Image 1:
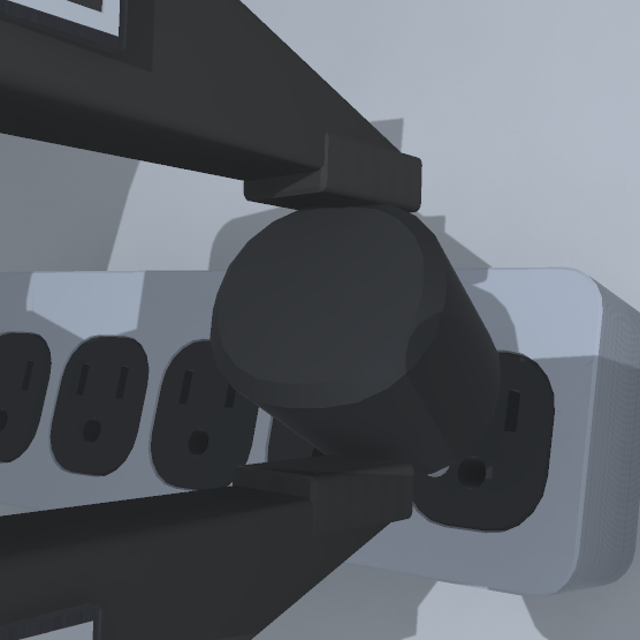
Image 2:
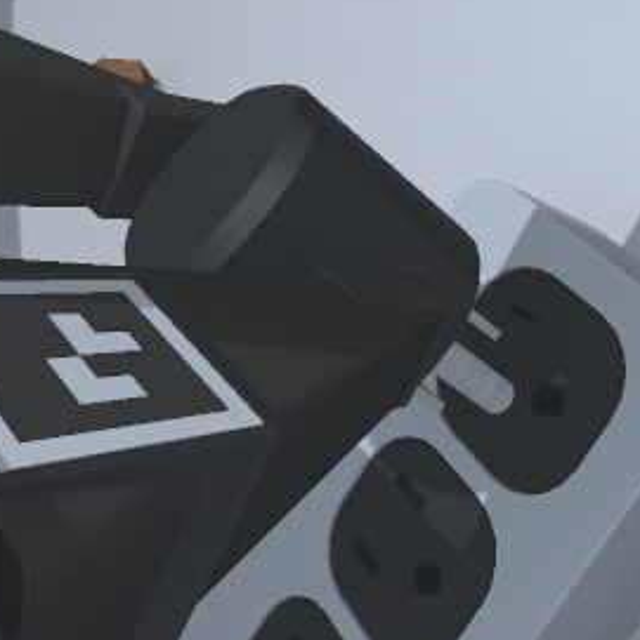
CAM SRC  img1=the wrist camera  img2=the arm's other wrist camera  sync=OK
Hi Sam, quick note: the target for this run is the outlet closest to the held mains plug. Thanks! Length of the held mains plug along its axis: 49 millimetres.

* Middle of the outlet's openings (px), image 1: (476, 437)
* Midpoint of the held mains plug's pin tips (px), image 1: (441, 428)
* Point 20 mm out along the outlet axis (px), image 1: (411, 425)
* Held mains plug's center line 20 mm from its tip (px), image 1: (402, 384)
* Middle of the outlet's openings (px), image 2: (523, 375)
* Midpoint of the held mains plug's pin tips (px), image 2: (479, 380)
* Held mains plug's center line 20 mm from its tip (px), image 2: (383, 309)
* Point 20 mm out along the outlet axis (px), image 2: (433, 353)
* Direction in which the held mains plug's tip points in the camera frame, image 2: [0.59, 0.55, 0.59]
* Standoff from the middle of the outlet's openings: 8 mm
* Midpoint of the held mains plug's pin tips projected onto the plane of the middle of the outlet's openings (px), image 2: (510, 387)
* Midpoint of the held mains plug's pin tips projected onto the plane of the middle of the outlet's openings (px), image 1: (463, 433)
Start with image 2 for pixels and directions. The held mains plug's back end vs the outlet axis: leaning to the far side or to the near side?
Far side
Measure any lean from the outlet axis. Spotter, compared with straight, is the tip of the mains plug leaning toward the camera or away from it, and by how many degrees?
Toward the camera, 7°
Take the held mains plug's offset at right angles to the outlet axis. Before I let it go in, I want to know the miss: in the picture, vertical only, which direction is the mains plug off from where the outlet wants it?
Down
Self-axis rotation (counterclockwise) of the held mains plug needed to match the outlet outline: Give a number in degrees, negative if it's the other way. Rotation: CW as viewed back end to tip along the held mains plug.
-7
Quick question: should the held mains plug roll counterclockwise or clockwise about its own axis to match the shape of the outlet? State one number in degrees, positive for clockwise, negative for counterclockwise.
+7
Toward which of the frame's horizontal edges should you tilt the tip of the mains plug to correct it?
Toward the top edge
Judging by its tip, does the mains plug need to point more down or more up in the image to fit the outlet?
up
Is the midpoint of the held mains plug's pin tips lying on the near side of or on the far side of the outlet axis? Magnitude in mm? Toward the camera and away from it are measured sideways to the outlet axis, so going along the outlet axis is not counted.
2 mm to the far side
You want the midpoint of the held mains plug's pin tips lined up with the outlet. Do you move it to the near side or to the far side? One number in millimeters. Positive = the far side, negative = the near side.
-2
